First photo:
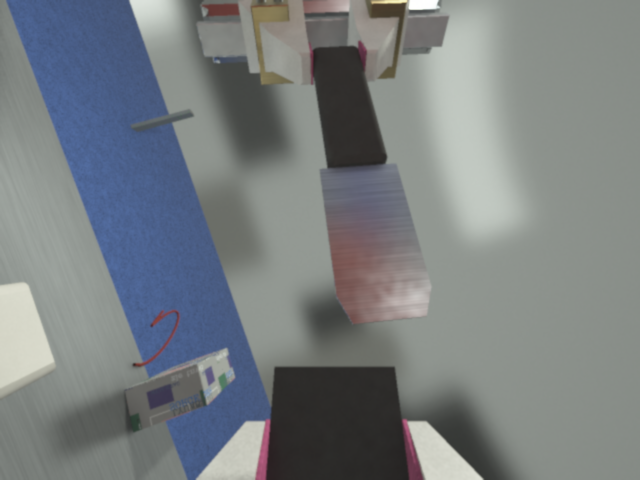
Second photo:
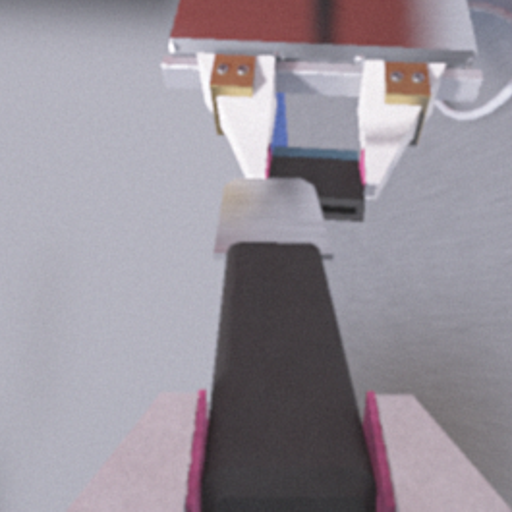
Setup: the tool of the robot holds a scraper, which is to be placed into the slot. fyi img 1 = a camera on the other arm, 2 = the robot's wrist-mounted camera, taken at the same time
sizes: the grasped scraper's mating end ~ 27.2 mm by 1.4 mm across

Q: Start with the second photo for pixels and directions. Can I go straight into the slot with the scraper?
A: Not yet. Tilt the scraper's rear end 6° to the left and 7° away from the viewer, pivoting on its leading end. Shift the scraper 15.7 mm to the right and 13.2 mm away from the viewer. Then guide it straight in.
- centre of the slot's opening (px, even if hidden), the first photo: [334, 369]
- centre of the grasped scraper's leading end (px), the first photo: [389, 320]
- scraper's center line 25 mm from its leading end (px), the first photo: [372, 238]
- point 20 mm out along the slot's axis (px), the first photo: [332, 304]
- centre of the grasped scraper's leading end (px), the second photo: [268, 179]
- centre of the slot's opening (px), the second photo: [313, 208]
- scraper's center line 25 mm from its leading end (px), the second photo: [270, 209]
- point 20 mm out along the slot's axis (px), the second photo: [313, 240]
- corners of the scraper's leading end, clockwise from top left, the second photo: [237, 177], [299, 178], [299, 180], [236, 180]
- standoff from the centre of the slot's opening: 9.8 mm
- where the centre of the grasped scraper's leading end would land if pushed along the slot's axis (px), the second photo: [271, 166]
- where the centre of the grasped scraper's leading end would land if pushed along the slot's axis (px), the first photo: [394, 357]
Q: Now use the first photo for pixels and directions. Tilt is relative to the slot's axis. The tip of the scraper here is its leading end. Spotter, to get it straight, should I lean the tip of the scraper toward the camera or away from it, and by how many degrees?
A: Toward the camera, 8°
